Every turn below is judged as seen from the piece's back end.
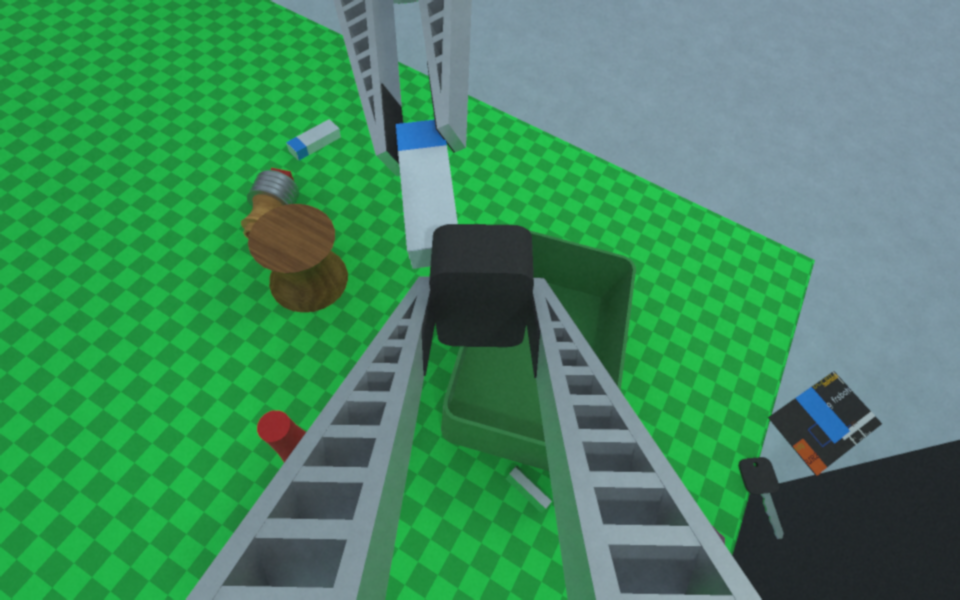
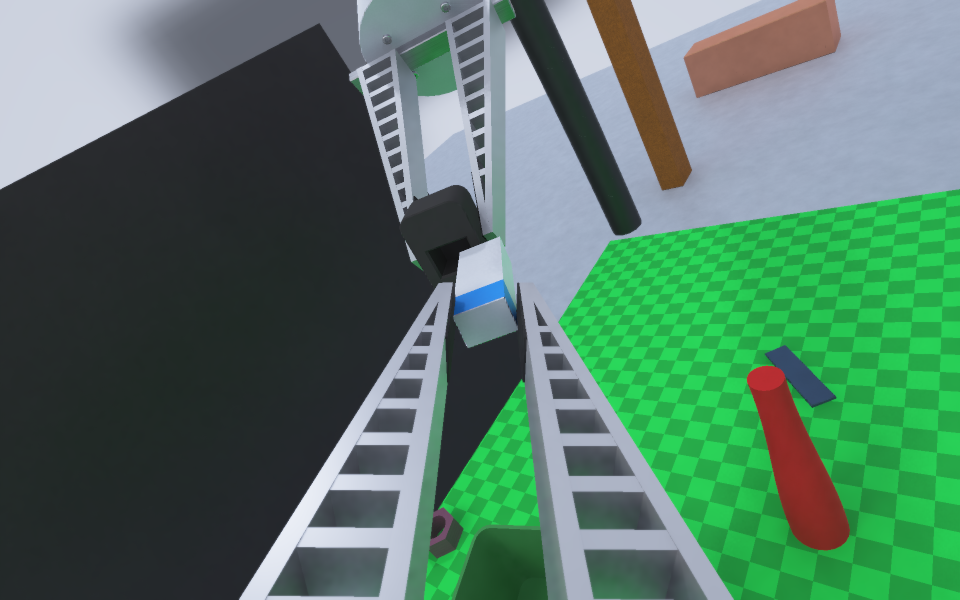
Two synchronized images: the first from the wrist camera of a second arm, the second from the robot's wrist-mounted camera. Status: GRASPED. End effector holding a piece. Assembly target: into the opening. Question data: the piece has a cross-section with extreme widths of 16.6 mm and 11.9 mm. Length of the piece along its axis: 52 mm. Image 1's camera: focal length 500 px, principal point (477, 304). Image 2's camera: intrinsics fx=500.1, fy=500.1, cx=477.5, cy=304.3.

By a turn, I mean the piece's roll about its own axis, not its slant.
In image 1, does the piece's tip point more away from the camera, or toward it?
toward
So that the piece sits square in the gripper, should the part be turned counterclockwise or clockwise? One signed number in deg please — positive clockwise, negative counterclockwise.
22.6
